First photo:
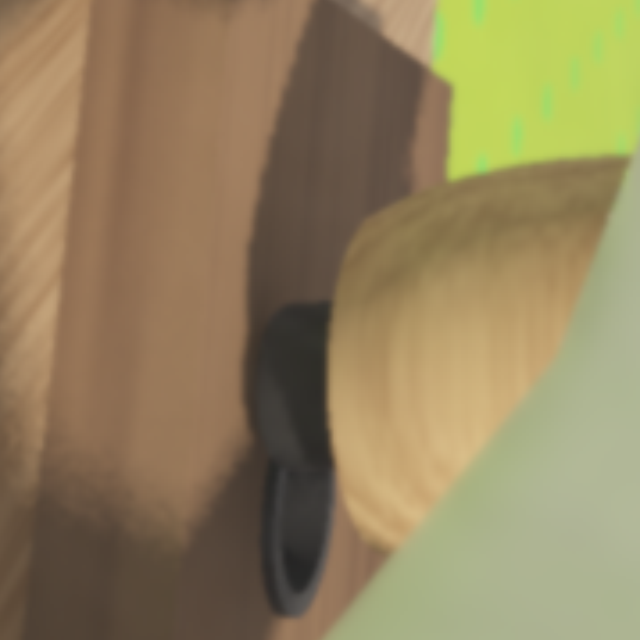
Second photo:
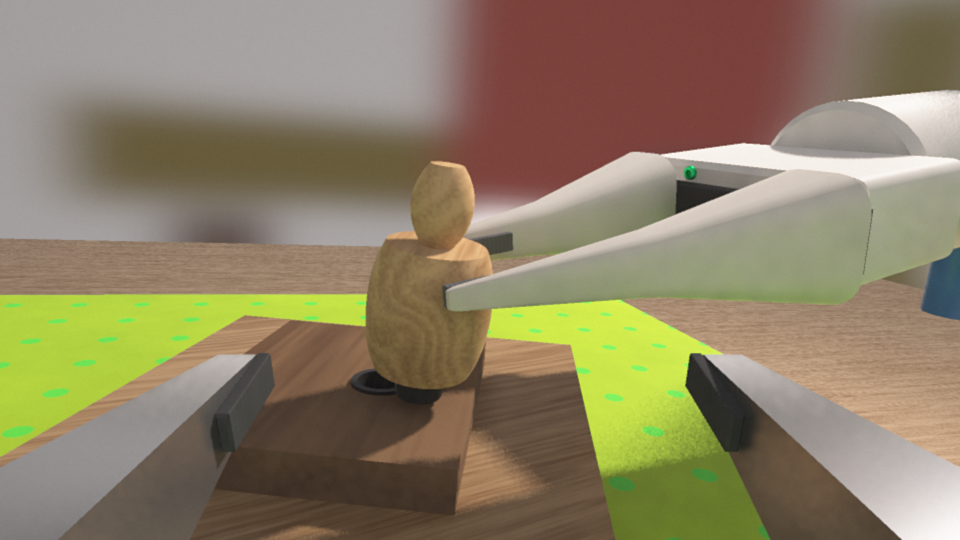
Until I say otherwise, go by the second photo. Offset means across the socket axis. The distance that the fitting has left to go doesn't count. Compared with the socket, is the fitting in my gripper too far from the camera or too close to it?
It's too close to the camera.
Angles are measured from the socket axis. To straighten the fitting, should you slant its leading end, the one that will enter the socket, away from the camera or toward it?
toward
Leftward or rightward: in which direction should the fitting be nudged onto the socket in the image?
Leftward
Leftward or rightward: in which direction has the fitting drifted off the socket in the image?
Rightward
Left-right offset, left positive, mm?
-10.2 mm
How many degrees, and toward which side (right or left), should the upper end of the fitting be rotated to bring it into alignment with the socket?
3.8° to the left
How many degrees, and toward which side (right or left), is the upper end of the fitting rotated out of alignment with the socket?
3.8° to the right
